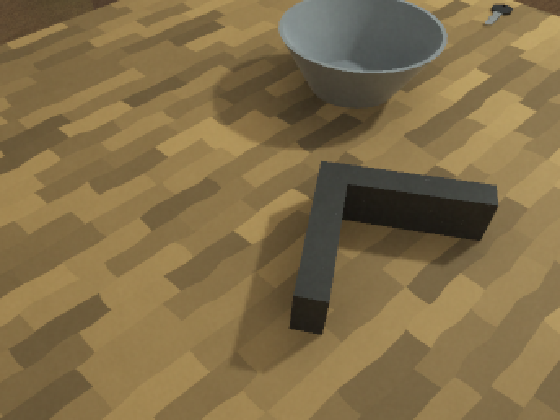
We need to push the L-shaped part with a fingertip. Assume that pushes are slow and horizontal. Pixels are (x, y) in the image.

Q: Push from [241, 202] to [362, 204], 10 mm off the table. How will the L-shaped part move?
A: It slides, and turns clockwise by about 25° (seen from above).
